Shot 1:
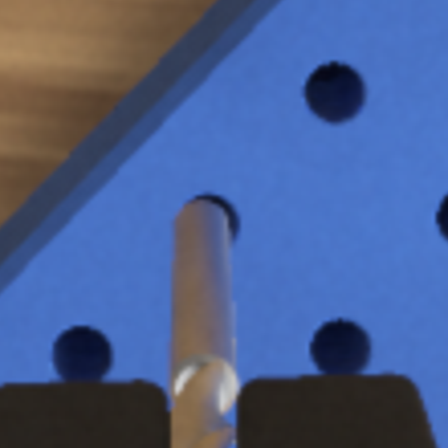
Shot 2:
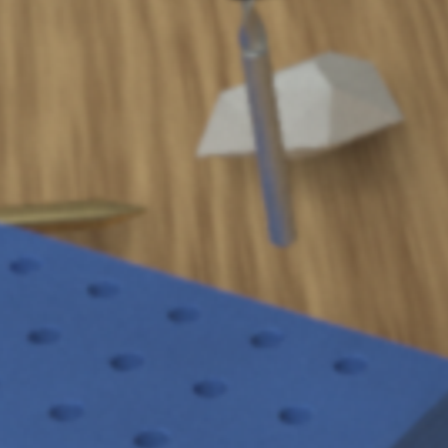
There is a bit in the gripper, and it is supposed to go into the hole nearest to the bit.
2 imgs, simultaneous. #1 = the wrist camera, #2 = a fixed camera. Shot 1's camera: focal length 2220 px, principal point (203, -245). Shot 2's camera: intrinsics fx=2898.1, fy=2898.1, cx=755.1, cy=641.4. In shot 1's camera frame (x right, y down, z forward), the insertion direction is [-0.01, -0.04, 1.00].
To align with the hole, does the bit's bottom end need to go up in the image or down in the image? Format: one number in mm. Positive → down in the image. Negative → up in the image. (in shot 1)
+3.2
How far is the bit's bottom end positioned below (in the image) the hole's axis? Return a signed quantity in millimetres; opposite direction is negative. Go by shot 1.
-3.2
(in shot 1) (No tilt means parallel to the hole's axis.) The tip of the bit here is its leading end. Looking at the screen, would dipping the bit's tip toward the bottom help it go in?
Yes
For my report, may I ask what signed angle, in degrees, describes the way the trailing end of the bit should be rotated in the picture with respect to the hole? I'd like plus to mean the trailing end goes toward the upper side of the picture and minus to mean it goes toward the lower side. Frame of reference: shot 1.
+3°
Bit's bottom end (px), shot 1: (200, 225)
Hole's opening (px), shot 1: (207, 224)
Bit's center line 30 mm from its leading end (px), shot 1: (203, 419)
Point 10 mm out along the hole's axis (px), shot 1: (209, 264)
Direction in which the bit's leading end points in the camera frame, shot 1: [-0.01, -0.10, 1.00]
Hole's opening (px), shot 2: (266, 338)
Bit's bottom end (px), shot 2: (284, 241)
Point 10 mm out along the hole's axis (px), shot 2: (260, 269)
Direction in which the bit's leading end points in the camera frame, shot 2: [0.03, 0.77, 0.64]
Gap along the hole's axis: 13.2 mm
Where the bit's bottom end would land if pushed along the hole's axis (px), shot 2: (292, 332)
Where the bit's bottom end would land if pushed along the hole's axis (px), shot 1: (199, 176)
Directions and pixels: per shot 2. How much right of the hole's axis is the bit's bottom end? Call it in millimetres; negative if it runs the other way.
+3.2
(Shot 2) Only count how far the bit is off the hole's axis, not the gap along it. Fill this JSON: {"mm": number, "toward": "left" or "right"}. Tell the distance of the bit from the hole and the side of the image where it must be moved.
{"mm": 3.2, "toward": "left"}
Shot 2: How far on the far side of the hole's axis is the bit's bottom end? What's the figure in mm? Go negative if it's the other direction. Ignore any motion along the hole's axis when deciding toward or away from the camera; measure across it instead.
+1.0
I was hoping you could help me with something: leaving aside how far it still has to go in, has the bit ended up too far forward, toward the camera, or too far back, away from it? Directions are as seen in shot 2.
back
